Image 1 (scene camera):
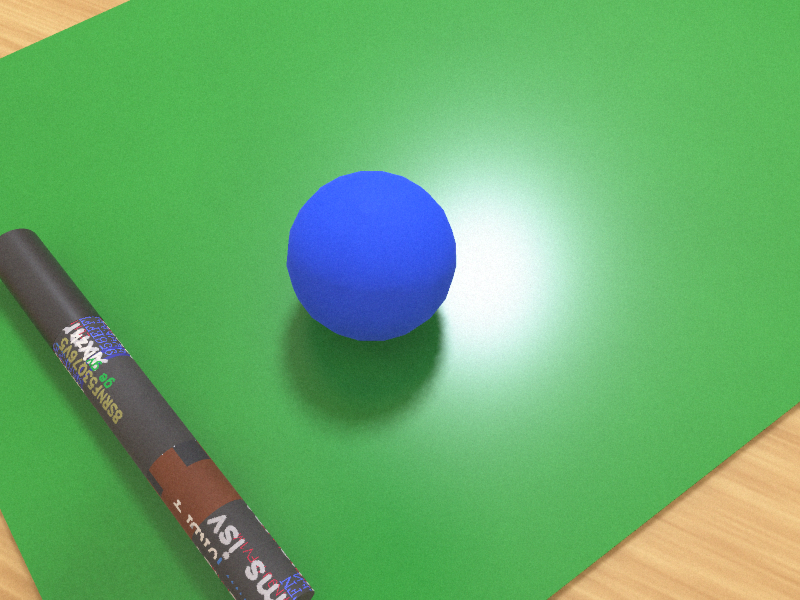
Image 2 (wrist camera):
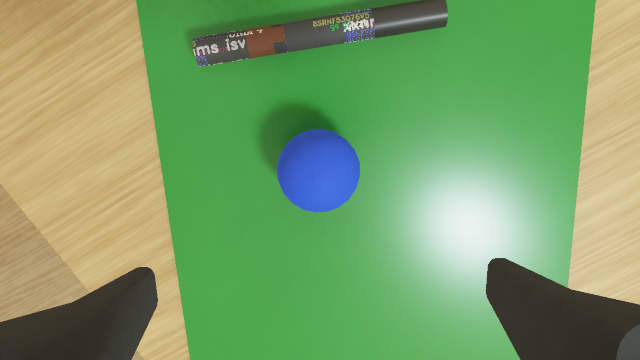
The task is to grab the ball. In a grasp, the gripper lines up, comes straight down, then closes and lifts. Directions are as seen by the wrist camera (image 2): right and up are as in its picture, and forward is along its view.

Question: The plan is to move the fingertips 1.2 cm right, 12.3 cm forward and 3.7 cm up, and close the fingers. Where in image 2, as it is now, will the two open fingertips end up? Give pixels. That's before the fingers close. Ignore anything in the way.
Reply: (256, 169) and (429, 165)

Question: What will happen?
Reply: It's held firmly, and lifts cleanly.

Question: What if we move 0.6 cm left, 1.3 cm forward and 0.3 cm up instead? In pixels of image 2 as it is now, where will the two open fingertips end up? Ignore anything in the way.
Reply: (150, 268) and (452, 261)

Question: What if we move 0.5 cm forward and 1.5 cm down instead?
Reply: (162, 331) and (480, 323)

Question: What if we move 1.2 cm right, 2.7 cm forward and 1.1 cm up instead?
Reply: (218, 238) and (494, 231)

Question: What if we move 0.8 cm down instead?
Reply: (156, 312) and (486, 304)

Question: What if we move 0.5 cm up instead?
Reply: (156, 271) and (486, 262)

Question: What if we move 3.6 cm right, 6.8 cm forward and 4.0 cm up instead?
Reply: (292, 159) and (512, 154)

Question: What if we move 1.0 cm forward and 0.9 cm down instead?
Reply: (167, 309) and (475, 301)
